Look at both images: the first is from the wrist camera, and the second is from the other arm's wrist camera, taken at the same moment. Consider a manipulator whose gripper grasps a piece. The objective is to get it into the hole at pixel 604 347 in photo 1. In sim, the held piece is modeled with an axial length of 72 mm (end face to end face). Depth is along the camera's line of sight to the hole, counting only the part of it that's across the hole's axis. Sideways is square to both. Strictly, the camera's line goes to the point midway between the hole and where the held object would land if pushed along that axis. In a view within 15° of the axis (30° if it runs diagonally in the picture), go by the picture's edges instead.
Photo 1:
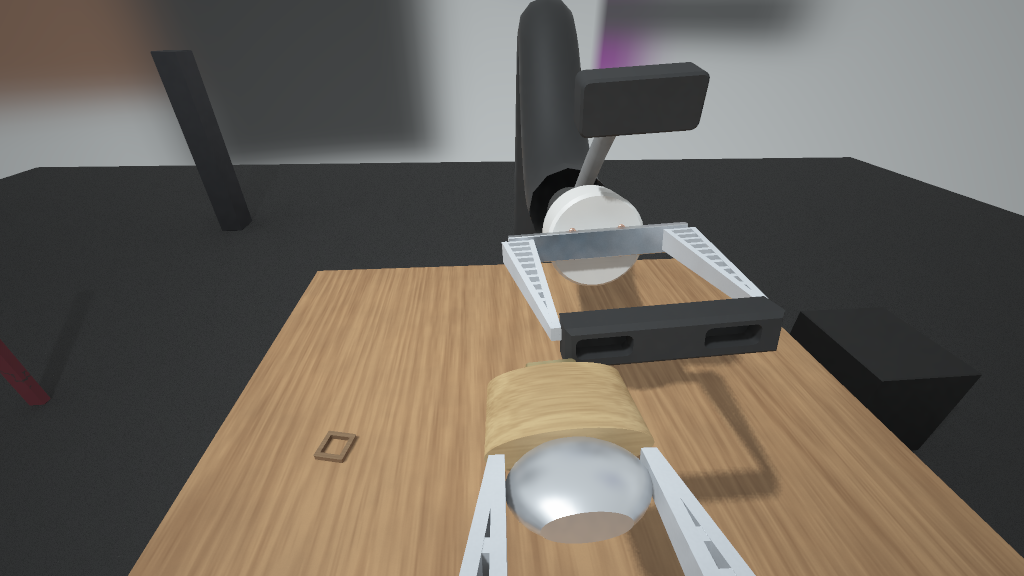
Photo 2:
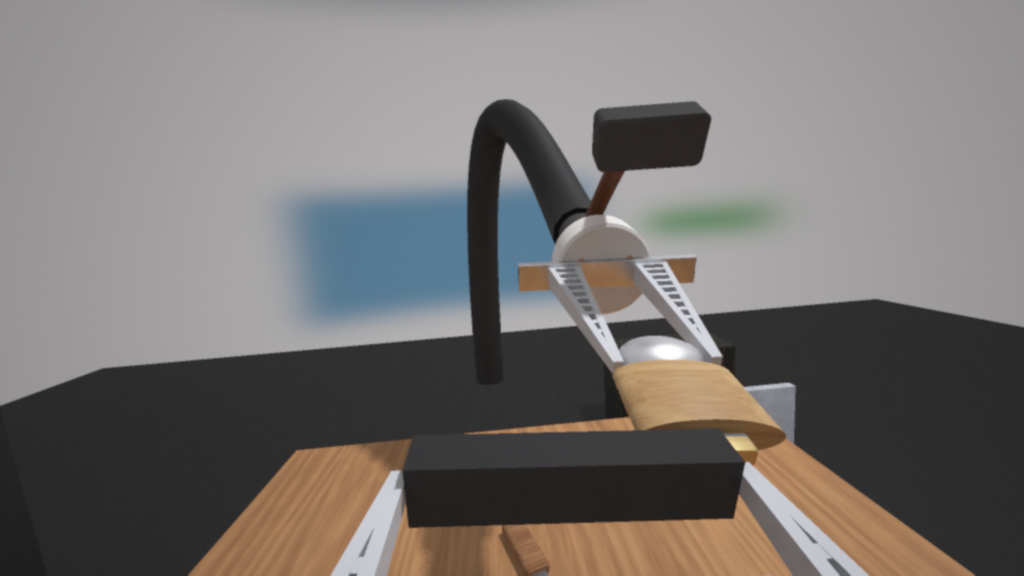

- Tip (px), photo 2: (726, 458)
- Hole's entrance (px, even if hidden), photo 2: (660, 449)

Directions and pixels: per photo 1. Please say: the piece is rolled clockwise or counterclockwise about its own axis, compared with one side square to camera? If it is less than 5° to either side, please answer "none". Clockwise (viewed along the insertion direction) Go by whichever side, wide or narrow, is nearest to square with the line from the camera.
Clockwise
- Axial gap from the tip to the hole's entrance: 2 mm

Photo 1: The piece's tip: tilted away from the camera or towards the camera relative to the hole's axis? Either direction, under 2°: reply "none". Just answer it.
Away

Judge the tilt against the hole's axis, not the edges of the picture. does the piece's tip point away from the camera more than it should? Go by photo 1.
yes
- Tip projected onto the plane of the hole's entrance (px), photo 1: (549, 364)
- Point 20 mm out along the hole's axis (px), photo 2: (639, 410)

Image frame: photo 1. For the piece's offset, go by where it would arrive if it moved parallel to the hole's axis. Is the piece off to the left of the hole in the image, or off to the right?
It's off to the left.

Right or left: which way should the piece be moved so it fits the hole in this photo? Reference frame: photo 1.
right
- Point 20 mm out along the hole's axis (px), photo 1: (619, 377)
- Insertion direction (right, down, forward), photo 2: [0.03, 0.31, -0.95]
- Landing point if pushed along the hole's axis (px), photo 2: (729, 463)
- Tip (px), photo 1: (550, 367)
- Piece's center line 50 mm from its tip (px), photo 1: (571, 459)

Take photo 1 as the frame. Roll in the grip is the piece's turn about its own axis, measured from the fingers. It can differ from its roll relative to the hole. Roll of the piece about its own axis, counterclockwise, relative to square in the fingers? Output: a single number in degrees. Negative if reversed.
4
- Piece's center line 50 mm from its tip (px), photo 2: (668, 370)
